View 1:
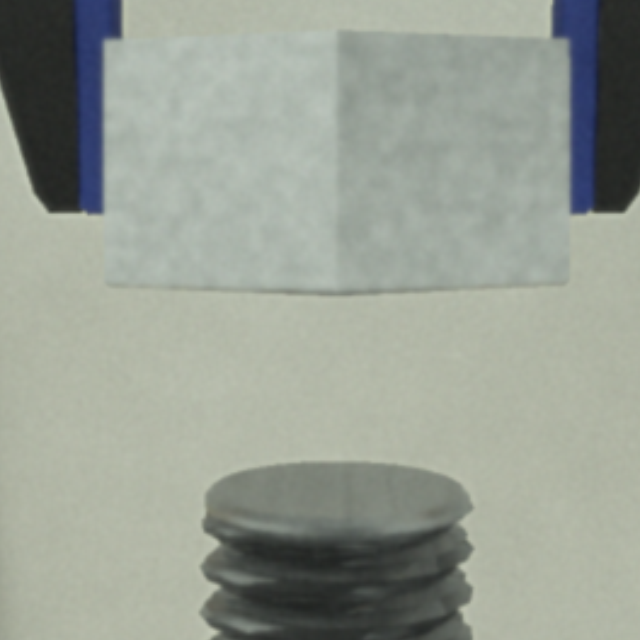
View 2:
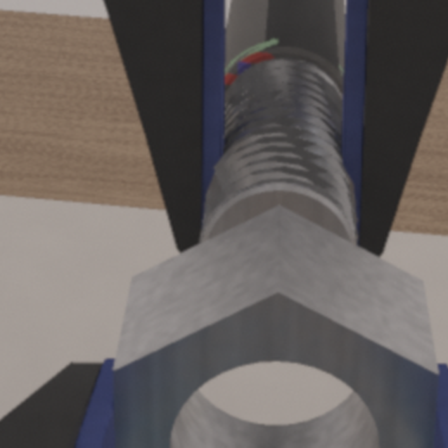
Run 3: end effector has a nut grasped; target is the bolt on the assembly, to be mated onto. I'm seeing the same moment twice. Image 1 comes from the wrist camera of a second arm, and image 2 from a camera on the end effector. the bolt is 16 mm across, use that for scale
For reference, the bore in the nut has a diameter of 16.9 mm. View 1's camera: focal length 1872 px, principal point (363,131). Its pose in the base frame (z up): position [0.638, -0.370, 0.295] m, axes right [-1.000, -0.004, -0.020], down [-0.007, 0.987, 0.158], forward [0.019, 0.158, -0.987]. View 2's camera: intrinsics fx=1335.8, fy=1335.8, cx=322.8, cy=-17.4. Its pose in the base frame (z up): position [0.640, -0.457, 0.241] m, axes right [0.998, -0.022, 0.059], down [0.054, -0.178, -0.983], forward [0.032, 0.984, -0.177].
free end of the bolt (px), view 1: (337,487)
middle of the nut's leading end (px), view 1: (337,278)
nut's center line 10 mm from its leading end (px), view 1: (337,108)
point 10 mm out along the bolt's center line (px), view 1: (338,315)
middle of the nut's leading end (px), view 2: (276,347)
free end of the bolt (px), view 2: (279,257)
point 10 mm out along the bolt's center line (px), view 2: (277,311)
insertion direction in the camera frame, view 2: [-0.01, -0.30, 0.95]
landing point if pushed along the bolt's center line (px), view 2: (278,280)
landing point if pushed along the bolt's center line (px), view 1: (336,478)
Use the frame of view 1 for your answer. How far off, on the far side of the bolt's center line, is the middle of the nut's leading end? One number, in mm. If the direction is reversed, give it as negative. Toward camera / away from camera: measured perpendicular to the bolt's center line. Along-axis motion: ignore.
2.6
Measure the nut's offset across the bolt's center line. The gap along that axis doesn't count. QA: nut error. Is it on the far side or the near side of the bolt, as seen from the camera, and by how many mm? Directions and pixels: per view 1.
Far side, 2.6 mm
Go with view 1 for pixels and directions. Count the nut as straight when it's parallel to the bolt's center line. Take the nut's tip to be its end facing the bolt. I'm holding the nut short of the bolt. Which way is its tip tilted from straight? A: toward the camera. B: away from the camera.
A
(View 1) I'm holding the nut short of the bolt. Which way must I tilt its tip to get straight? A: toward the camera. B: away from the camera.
B
